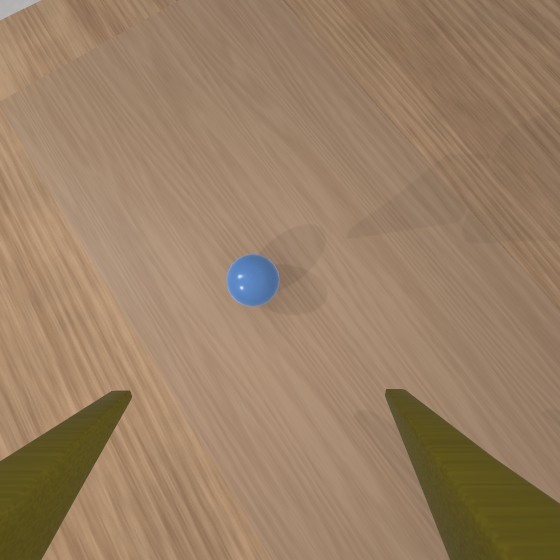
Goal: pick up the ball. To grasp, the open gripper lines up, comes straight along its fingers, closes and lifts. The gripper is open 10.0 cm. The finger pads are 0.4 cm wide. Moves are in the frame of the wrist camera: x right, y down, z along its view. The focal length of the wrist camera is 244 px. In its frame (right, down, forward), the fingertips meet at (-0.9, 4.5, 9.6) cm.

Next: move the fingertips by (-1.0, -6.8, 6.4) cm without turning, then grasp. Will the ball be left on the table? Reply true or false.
true
